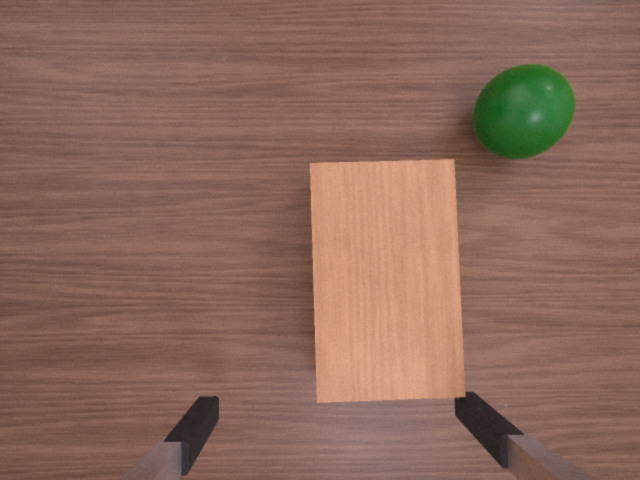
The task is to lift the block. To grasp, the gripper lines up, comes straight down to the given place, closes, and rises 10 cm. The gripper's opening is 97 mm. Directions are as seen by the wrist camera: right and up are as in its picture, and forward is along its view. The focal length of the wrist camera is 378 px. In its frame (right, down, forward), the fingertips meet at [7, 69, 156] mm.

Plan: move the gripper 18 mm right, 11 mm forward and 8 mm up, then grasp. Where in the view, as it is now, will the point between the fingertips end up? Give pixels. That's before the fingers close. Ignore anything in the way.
[377, 378]

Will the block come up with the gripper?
Yes.

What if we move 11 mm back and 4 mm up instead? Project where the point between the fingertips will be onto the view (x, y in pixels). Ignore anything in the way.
[338, 406]
